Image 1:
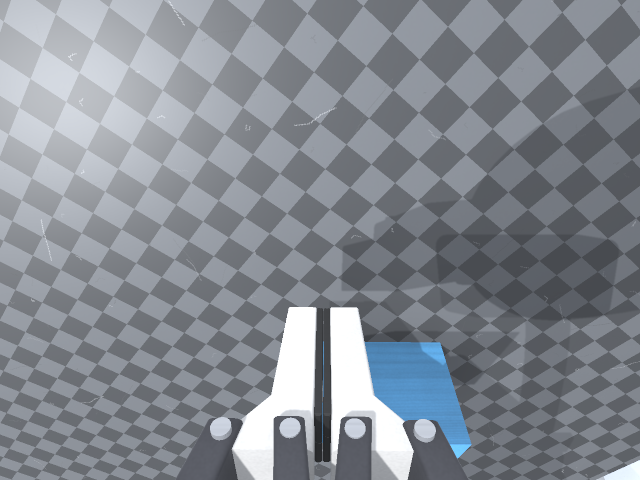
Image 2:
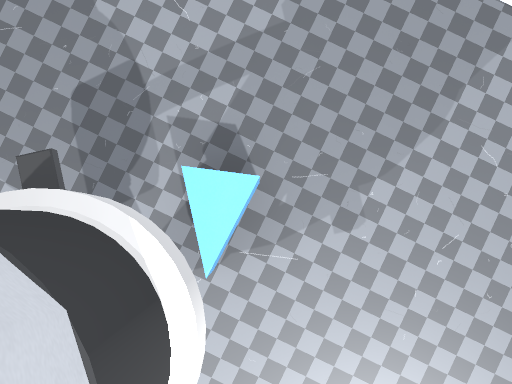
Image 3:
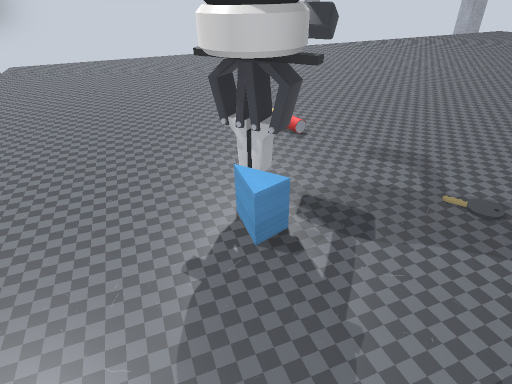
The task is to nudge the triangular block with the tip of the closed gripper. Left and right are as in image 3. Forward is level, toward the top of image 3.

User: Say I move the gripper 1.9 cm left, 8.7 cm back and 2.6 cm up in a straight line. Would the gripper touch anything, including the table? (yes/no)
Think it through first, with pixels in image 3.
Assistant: Path of the gripper's tip: (255, 167) to (224, 193)
Height above the table: 2.7 cm to 5.3 cm
After 2.5 cm, a finger hits the triangular block at (242, 177).
Answer: yes
